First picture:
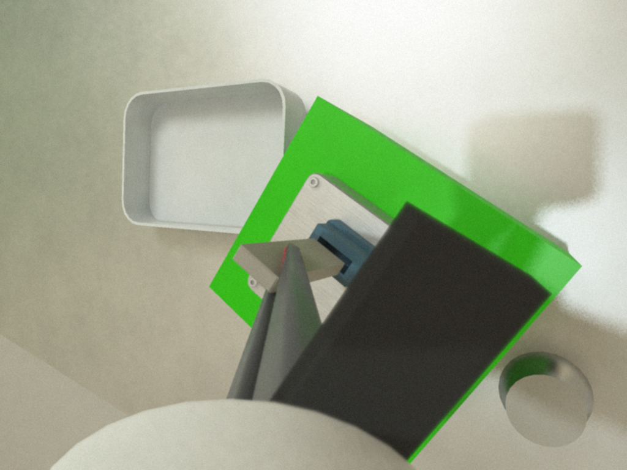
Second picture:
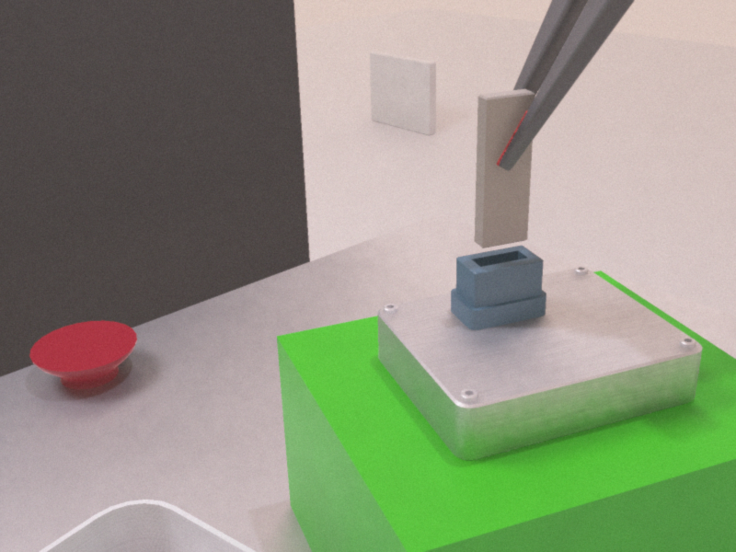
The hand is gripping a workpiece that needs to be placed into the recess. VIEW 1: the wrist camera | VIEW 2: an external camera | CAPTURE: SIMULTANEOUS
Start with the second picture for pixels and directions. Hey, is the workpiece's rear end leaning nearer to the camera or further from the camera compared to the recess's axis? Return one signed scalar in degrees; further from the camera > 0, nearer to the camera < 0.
0

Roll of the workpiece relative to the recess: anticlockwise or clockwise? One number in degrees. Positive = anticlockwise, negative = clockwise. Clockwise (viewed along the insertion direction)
0

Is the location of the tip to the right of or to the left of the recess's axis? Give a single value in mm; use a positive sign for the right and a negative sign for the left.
0.2
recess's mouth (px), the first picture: (331, 255)
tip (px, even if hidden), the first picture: (325, 256)
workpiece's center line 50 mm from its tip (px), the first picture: (266, 266)
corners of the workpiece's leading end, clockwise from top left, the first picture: (314, 240), (343, 263), (337, 272), (308, 249)
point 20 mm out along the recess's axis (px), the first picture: (312, 258)
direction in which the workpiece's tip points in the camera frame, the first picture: [0.46, -0.03, 0.89]
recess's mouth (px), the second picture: (499, 258)
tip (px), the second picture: (500, 242)
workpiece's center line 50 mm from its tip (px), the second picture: (505, 115)
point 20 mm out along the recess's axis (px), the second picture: (501, 210)
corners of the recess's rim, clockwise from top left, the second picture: (471, 259), (518, 250), (528, 257), (480, 266)
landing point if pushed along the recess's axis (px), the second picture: (500, 258)
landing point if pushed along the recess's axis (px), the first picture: (332, 255)
